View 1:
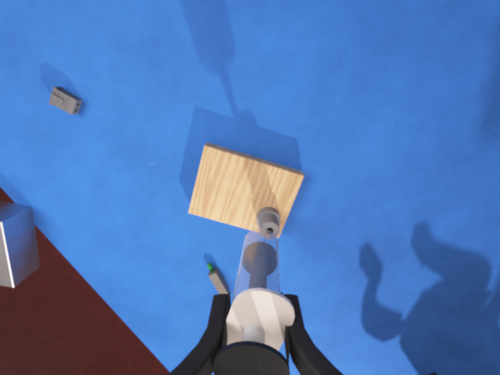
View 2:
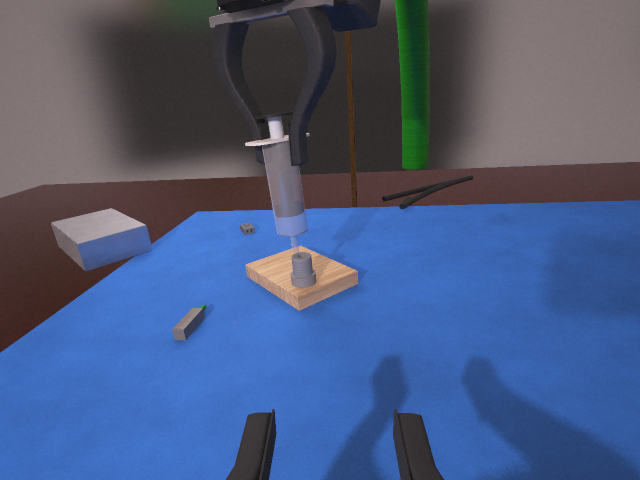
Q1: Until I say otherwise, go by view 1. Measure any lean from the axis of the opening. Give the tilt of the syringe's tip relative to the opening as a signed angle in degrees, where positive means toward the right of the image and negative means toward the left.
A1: +4.0°

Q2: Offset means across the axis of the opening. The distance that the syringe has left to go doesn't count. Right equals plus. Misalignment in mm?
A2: -5 mm

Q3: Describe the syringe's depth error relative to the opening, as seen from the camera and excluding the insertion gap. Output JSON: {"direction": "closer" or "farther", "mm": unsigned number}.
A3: {"direction": "closer", "mm": 1}

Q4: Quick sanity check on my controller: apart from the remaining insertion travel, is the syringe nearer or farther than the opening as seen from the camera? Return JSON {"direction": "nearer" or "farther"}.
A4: {"direction": "nearer"}
